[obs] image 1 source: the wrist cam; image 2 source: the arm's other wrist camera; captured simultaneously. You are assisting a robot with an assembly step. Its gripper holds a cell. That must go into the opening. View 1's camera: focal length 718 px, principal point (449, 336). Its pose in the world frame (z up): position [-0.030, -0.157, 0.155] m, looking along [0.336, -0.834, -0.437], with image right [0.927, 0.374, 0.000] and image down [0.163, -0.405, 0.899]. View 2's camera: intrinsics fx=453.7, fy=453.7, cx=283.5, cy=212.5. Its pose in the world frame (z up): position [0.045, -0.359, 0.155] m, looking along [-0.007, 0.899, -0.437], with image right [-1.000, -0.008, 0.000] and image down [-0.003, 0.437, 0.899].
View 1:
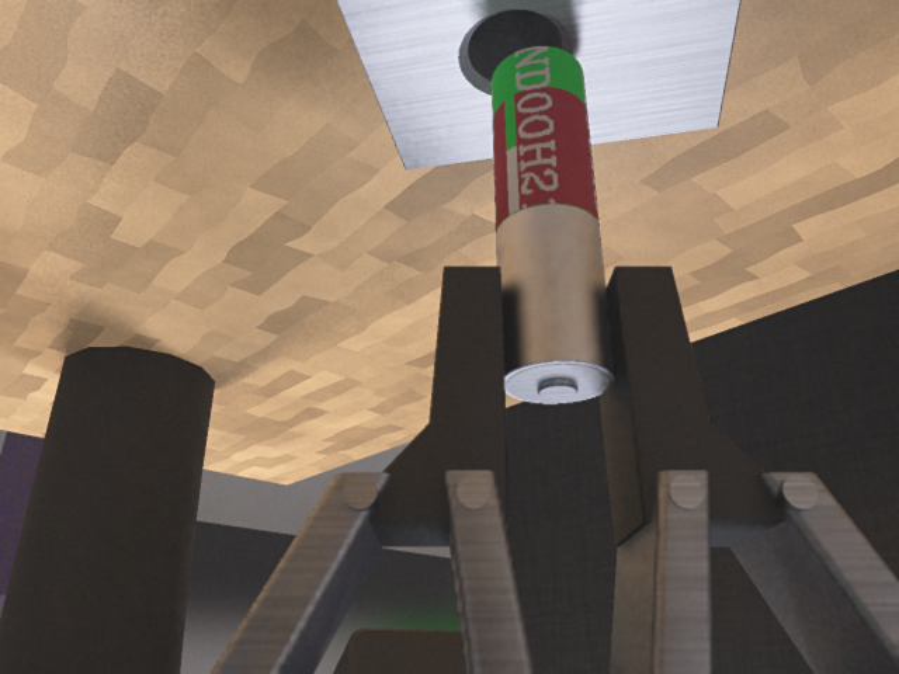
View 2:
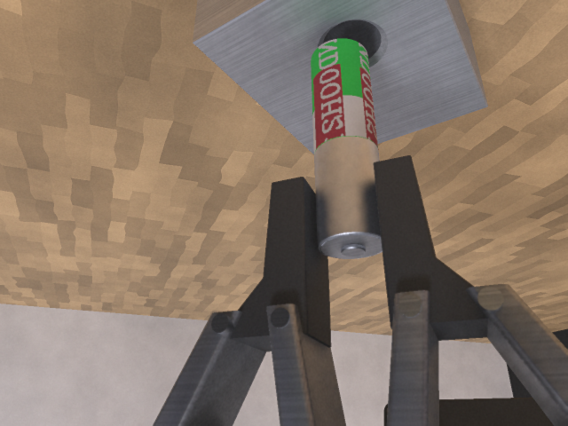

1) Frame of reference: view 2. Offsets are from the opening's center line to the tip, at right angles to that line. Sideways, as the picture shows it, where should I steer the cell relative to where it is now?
Further right
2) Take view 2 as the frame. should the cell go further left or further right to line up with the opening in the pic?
further right
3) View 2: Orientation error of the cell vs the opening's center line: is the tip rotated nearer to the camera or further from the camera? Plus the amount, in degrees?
0 degrees
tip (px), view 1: (537, 81)
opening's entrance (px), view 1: (515, 56)
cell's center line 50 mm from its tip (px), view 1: (551, 302)
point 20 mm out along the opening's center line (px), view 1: (519, 134)
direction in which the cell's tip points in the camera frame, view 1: [0.00, -0.90, 0.43]
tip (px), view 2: (339, 59)
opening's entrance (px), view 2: (352, 47)
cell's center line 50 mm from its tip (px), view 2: (349, 196)
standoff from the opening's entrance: 5.1 mm
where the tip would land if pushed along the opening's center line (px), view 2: (338, 48)
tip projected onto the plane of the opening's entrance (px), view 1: (535, 62)
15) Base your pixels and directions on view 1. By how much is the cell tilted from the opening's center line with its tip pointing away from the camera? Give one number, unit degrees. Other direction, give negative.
0
